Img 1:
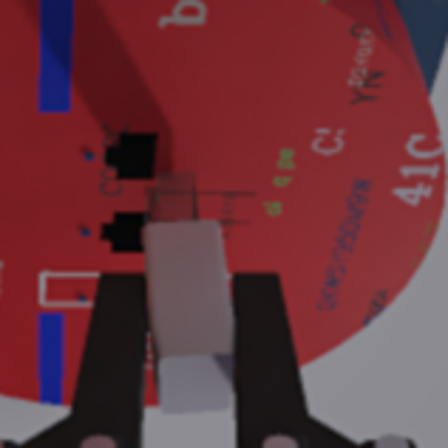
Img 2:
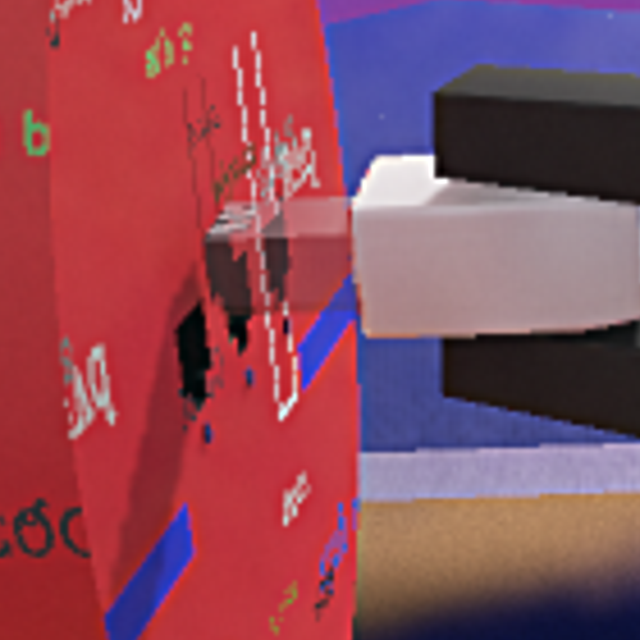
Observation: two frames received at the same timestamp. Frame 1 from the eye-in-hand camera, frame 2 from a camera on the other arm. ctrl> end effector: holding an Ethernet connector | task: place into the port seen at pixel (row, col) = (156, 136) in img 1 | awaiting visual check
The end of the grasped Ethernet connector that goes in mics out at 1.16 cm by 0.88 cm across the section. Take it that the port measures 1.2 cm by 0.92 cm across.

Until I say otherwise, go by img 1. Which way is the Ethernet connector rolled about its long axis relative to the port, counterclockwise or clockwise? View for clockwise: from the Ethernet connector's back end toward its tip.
Counterclockwise
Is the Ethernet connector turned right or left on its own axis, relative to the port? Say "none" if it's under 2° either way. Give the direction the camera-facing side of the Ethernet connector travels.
Left
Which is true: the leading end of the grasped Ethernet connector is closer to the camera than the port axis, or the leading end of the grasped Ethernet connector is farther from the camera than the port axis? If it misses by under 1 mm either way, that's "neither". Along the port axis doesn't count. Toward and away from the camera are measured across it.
Farther
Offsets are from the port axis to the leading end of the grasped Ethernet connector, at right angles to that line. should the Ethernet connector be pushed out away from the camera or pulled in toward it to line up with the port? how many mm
pulled in toward the camera, 8.3 mm
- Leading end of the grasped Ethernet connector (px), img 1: (174, 193)
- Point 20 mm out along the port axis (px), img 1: (141, 239)
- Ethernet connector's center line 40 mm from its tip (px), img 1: (194, 371)
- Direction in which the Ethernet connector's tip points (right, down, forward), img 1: [-0.09, -0.74, 0.67]
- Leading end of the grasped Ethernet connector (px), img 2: (218, 253)
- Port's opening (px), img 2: (193, 348)
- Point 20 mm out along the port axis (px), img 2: (396, 343)
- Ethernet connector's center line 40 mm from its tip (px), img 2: (621, 236)
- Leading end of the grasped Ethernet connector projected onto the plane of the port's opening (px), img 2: (200, 254)
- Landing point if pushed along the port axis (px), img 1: (174, 186)
